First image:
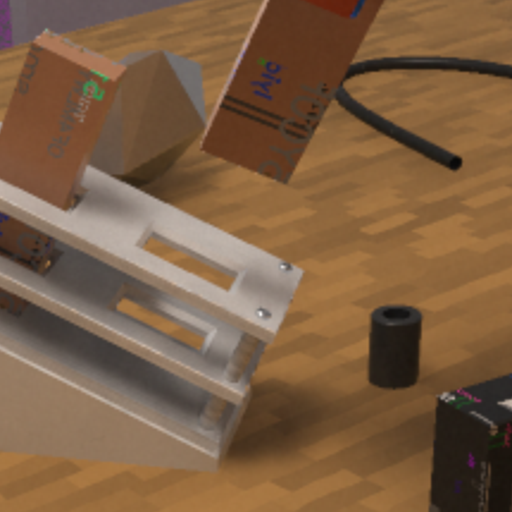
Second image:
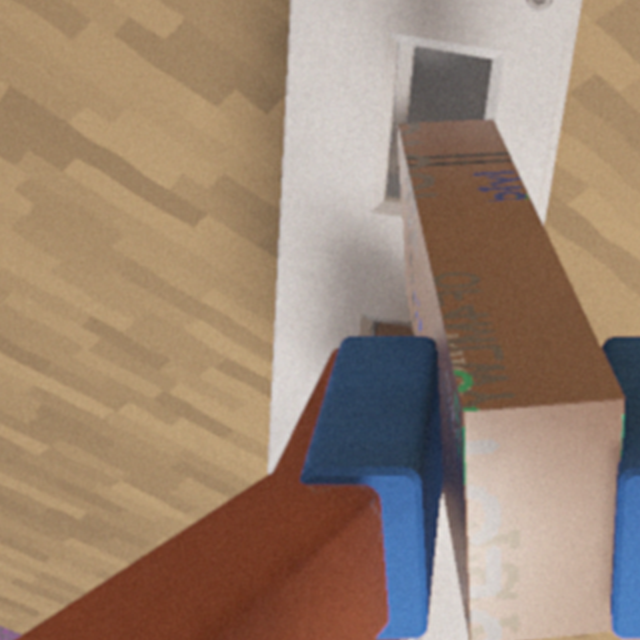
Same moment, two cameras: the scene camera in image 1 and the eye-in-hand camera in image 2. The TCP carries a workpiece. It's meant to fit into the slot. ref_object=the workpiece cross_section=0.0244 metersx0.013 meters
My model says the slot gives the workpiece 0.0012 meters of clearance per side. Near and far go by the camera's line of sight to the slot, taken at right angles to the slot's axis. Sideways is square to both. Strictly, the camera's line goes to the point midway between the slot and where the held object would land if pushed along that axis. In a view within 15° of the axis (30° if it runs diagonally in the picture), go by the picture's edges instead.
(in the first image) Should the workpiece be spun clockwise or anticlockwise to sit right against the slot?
clockwise

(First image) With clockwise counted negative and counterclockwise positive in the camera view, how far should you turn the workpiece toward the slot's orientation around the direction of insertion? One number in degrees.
-9°

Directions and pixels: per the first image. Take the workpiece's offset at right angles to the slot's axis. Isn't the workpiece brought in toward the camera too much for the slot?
Yes

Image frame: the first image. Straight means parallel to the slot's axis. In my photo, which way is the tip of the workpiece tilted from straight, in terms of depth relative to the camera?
Away from the camera
